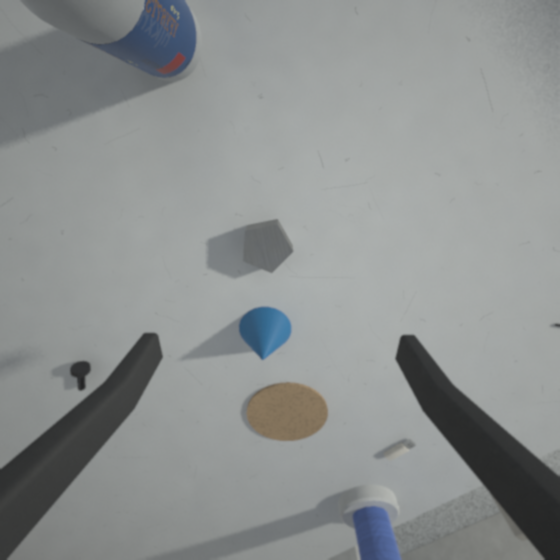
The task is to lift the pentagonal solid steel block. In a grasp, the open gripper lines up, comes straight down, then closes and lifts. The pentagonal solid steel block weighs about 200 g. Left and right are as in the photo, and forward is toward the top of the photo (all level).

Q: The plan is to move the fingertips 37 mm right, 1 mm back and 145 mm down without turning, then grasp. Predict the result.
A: A finger hits the pentagonal solid steel block on the way in.

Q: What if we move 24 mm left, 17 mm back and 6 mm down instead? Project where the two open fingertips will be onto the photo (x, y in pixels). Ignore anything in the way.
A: [123, 365] and [339, 366]

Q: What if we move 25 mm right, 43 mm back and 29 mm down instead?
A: [231, 371] and [407, 372]
